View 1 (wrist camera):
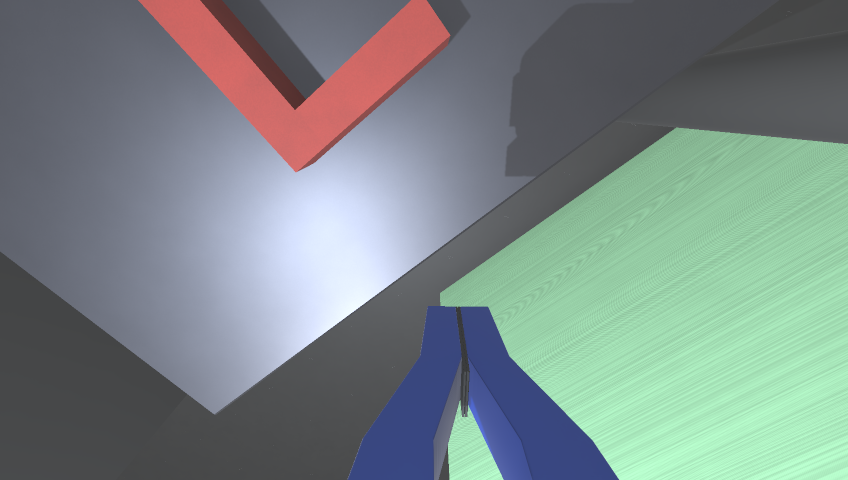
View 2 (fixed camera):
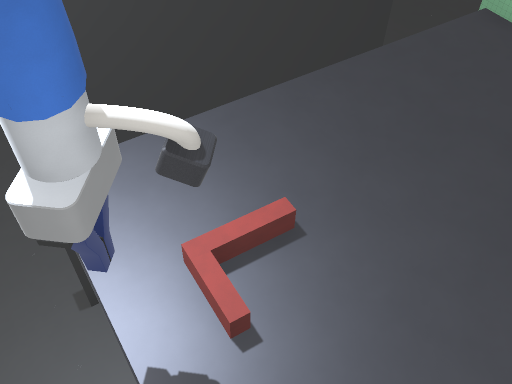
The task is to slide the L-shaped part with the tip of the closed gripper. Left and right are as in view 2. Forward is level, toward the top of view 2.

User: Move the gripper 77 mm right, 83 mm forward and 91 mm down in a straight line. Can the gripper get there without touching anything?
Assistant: No
